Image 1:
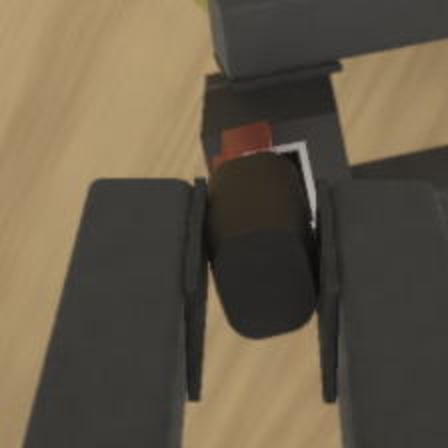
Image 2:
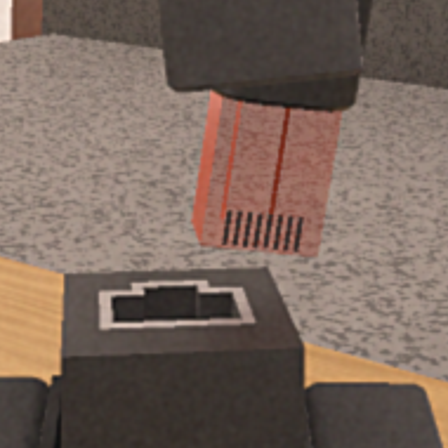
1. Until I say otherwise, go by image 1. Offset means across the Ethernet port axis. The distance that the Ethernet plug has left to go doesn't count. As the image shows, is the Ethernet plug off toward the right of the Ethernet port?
No
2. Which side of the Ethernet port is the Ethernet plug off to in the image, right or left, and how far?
Left, 4.0 mm
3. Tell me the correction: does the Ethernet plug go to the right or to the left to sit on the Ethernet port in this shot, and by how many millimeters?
To the right, 4.0 millimeters
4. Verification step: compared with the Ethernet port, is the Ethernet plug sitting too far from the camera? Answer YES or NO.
NO
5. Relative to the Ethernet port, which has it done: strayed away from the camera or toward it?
toward
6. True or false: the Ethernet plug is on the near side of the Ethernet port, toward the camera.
True
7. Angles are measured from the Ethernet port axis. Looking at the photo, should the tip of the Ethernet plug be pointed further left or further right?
It should be pointed further right.
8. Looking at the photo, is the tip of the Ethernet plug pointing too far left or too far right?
It's pointing too far left.
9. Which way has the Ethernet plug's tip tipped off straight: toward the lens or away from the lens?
Away from the lens, by 8°.
